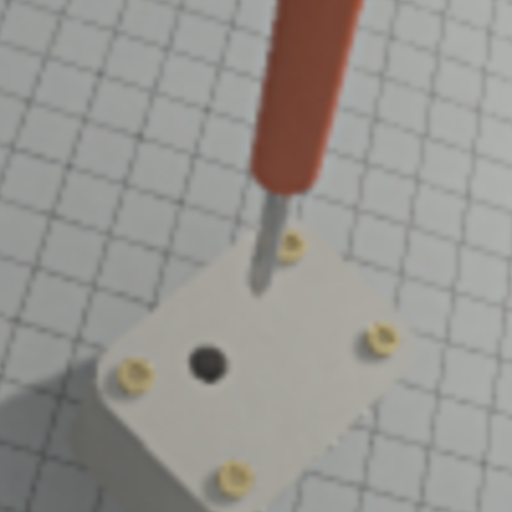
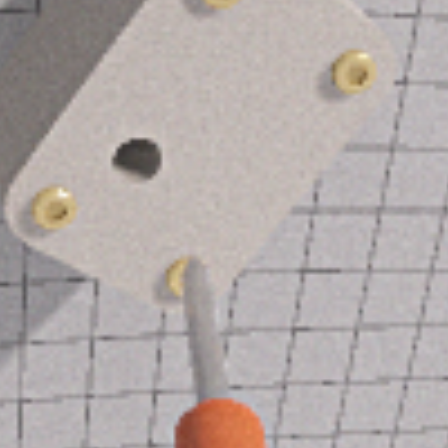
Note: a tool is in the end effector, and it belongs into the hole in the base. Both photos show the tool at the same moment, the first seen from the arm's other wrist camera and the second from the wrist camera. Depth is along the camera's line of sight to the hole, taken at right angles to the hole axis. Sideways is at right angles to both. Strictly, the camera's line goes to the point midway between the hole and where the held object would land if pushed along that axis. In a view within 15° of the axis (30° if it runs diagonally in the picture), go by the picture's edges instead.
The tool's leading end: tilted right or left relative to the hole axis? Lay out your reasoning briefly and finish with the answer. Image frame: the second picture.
Leading end at [192, 255]
30 mm back along its center line: [218, 436]
If it were straight, that would be at [279, 433]
The difference has a component of 55.7 px left
At about 12.09 px/mm, that's 55.7 / 12.09 = 4.6 mm
Its back end leans asin(4.6 / 30) = 9° that way, so its leading end points right
Answer: Right

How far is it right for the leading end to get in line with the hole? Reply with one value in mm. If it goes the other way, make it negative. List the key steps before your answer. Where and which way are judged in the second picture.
Leading end at [192, 255], hole at [137, 161]
Gap along the axis ≈ 21.9 mm
Pushed straight in, it lands at [144, 159]
Its miss has a component of 6.8 px right
Scale that way ≈ 9.15 px/mm
Offset = 6.8 / 9.15 = 0.7 mm
Answer: -0.7

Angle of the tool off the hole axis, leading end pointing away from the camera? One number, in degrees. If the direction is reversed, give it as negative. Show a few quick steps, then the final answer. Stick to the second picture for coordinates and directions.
If it were straight, the tool would be seen about 33° from end-on
It's seen about 30° from end-on
Its back end leans 33 - 30 = 3° towards the camera, so its leading end points away from the camera
Answer: 3

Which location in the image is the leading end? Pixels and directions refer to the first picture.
[256, 297]

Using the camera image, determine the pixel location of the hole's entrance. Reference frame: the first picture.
[208, 363]

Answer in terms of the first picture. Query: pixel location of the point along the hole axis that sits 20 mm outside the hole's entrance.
[246, 303]

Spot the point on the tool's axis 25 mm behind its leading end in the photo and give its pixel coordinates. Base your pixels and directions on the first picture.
[279, 189]

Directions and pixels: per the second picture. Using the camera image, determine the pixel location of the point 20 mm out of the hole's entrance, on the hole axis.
[180, 248]

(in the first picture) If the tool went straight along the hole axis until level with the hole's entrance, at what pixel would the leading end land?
[214, 364]

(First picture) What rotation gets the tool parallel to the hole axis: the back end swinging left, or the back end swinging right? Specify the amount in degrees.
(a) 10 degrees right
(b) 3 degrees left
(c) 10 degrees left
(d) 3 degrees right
a

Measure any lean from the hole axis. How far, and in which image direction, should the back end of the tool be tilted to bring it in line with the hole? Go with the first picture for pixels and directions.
10° to the right

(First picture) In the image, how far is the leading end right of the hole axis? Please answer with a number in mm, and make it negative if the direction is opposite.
0.8

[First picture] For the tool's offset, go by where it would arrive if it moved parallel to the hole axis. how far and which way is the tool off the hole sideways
0.8 mm right
